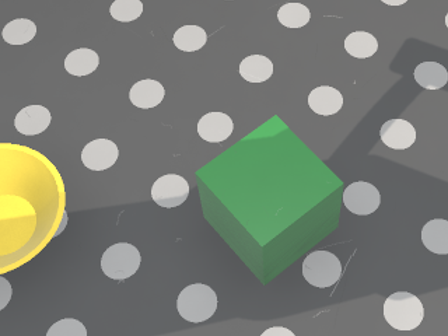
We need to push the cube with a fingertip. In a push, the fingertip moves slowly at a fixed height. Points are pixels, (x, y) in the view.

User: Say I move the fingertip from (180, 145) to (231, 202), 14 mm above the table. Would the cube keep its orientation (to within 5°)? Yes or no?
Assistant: No
